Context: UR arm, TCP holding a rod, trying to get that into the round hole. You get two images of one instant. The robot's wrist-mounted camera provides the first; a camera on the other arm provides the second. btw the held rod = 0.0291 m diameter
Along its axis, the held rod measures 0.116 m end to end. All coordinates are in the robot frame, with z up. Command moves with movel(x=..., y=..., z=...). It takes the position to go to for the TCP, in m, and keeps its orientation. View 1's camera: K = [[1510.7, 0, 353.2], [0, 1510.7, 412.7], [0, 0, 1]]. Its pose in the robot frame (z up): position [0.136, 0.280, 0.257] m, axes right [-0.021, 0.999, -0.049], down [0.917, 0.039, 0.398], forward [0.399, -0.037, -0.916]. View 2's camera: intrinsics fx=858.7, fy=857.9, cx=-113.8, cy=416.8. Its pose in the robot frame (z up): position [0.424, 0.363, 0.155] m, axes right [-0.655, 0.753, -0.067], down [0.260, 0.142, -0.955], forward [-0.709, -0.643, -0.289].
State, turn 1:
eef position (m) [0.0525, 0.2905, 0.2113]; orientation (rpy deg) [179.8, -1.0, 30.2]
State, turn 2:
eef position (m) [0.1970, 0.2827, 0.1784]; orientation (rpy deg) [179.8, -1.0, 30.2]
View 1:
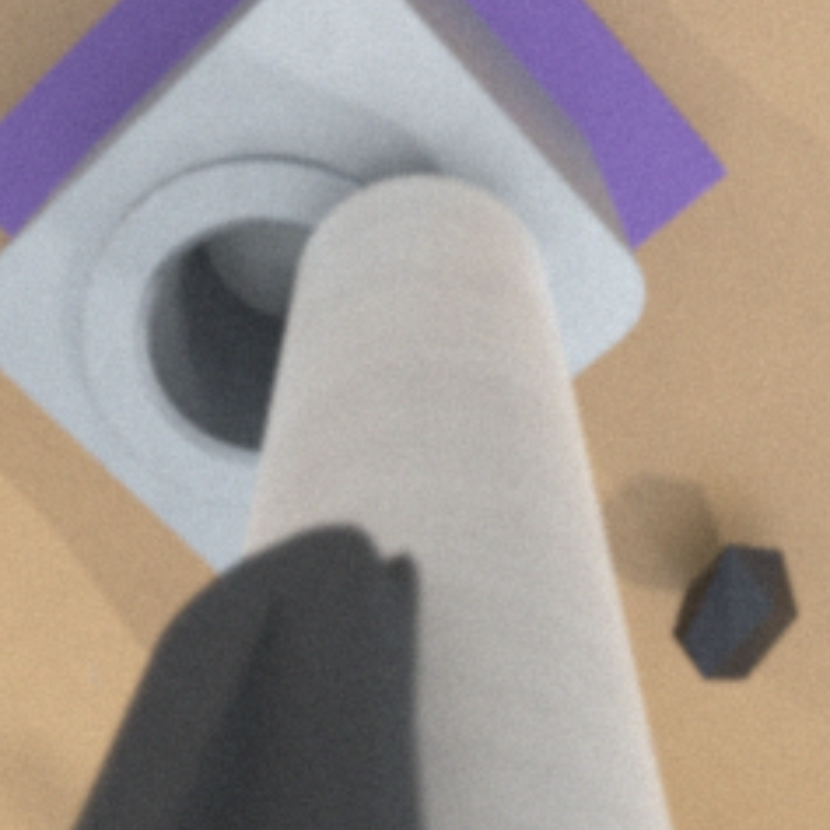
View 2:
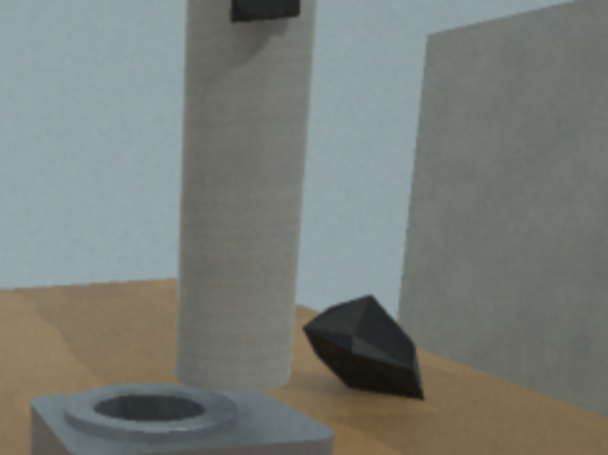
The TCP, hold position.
movel(x=0.1970, y=0.2827, z=0.1784)
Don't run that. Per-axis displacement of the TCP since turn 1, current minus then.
[0.1445, -0.0078, -0.0329]
